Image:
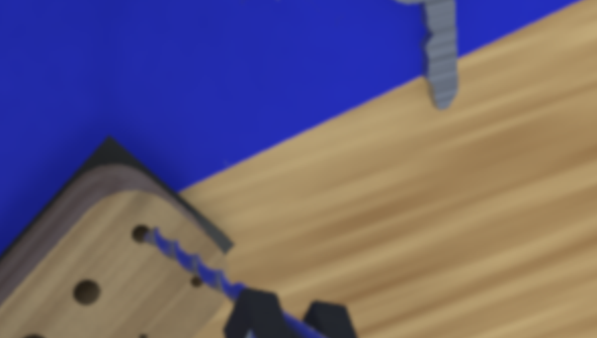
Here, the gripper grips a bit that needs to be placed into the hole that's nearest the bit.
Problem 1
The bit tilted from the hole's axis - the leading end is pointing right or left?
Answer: left

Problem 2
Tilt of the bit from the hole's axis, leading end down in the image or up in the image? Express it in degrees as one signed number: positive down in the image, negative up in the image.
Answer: 4

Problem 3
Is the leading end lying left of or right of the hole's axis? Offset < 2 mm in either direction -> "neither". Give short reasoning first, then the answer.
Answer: Leading end at [151, 234], hole at [141, 234]
Gap along the axis ≈ 6.0 mm
Pushed straight in, it lands at [143, 223]
Its miss has a component of 2.3 px right
Scale that way ≈ 5.37 px/mm
Offset = 2.3 / 5.37 = 0.4 mm
=> neither

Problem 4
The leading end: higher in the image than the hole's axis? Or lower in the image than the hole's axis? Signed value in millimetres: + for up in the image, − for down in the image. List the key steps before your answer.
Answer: Leading end at [151, 234], hole at [141, 234]
Gap along the axis ≈ 6.0 mm
Pushed straight in, it lands at [143, 223]
Its miss has a component of 10.9 px up in the image
Scale that way ≈ 5.17 px/mm
Offset = 10.9 / 5.17 = 2.1 mm
=> 2.1
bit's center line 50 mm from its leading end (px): [287, 327]
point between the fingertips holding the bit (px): [283, 317]
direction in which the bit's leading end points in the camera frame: [-0.30, -0.25, 0.92]
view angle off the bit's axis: 27 degrees
